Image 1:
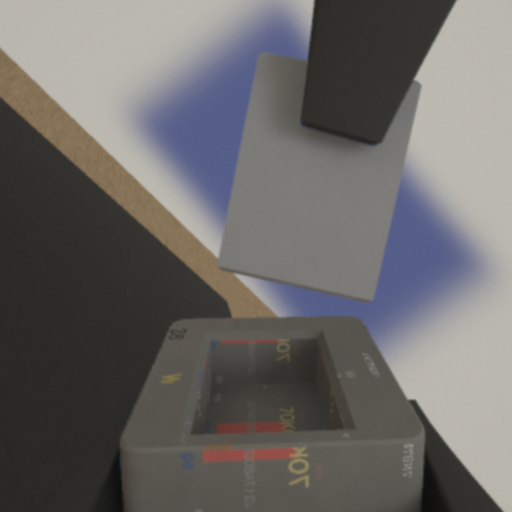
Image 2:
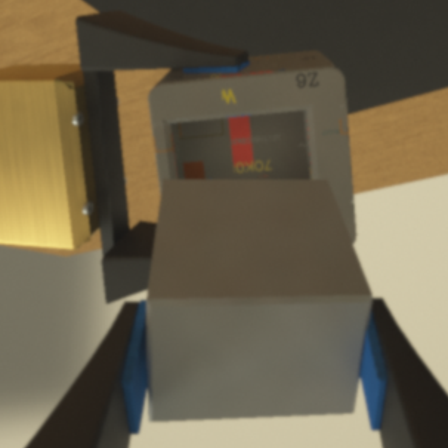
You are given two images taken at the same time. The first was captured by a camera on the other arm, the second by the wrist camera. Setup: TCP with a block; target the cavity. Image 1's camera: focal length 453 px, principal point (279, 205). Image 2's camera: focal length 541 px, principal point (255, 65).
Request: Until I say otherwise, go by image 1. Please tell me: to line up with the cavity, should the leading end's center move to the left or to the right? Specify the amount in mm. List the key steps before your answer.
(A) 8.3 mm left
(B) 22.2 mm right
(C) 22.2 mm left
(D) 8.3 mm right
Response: Leading end at (297, 265), cavity at (265, 371)
Gap along the axis ≈ 28.4 mm
Pushed straight in, it lands at (297, 370)
Its miss has a component of 31.6 px to the right
Scale that way ≈ 3.81 px/mm
Offset = 31.6 / 3.81 = 8.3 mm
So: A
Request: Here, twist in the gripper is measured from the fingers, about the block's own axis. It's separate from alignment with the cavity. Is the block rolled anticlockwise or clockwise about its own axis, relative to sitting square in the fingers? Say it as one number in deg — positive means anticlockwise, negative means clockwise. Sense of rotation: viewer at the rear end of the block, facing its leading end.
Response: -4
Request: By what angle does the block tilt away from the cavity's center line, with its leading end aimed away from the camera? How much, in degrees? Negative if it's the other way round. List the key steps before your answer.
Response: If it were straight, the block would be seen about 74° from end-on
It's seen about 78° from end-on
Its rear end leans 78 - 74 = 4° further from the camera, so its leading end points nearer to the camera
So: -4
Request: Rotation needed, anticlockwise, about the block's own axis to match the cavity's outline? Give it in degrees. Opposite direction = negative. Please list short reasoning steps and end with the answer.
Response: Across its leading end, its midline runs from (239, 253) to (357, 279)
Matched to the cavity, that would run from (238, 254) to (356, 277)
So it's rolled about 8° clockwise
So: 8
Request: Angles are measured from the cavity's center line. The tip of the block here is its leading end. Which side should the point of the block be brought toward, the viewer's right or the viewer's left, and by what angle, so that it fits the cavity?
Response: The viewer's right, 12°
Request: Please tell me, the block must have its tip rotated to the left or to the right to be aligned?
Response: To the right.
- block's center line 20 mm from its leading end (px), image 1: (314, 188)
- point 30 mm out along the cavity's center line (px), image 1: (265, 260)
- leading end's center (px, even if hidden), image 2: (243, 227)
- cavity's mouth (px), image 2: (243, 166)
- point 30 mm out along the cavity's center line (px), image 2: (241, 201)
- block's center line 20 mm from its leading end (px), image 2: (248, 277)
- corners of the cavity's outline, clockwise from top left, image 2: (169, 124), (306, 111), (315, 206), (181, 219)
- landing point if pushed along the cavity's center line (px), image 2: (245, 190)
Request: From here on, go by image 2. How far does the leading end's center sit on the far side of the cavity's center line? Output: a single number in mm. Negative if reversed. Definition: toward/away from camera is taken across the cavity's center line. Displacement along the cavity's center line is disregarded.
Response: 8.2
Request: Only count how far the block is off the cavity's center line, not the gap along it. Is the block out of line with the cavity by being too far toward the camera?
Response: No
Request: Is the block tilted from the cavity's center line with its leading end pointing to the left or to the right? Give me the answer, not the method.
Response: left
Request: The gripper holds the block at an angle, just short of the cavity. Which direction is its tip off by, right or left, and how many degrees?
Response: Left, 5 degrees
